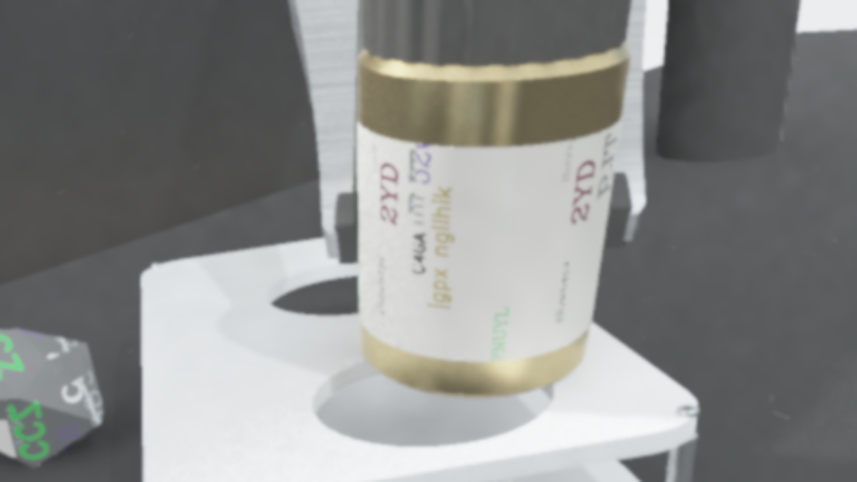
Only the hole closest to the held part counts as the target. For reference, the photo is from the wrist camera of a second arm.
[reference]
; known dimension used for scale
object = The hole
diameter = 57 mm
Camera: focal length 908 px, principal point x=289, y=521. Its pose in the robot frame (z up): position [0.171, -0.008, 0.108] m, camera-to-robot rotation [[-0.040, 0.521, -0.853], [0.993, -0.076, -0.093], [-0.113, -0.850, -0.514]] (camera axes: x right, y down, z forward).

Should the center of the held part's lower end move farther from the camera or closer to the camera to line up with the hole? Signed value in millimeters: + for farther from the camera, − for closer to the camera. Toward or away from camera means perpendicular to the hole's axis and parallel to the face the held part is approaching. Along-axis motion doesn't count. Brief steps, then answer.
Leading end at x=470, y=349, hole at x=430, y=393
Gap along the axis ≈ 2.9 mm
Pushed straight in, it lands at x=470, y=359
Its miss has a component of 31.1 px farther from the camera
Scale that way ≈ 1.59 px/mm
Offset = 31.1 / 1.59 = 19.6 mm
So: -19.6

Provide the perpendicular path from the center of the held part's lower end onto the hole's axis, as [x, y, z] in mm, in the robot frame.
[18.5, -11.8, 0.0]

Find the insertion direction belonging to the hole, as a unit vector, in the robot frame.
[0.00, 0.00, -1.00]

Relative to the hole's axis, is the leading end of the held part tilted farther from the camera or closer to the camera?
Farther

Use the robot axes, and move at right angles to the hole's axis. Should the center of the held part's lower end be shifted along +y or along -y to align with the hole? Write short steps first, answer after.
Move right ≈ -9.9 mm, along [0.10, 0.99, 0.00]
Move farther from the camera ≈ -19.6 mm, along [-0.99, 0.10, 0.00]
y: -9.9 × 0.99 + -19.6 × 0.1 = -11.8 mm
So: -y

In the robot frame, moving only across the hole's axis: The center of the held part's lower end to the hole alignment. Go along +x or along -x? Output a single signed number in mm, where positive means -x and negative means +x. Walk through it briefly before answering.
Move right ≈ -9.9 mm, along [0.10, 0.99, 0.00]
Move farther from the camera ≈ -19.6 mm, along [-0.99, 0.10, 0.00]
x: -9.9 × 0.1 + -19.6 × -0.99 = 18.4 mm
So: -18.4

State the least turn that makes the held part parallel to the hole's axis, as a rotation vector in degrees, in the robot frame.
[4, -5, 0]

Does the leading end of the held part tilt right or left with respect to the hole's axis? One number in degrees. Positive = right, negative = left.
-4
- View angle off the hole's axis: 66°
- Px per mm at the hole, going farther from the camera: 1.7
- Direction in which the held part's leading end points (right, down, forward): [0.05, 0.81, 0.59]
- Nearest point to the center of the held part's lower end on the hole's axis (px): x=430, y=381
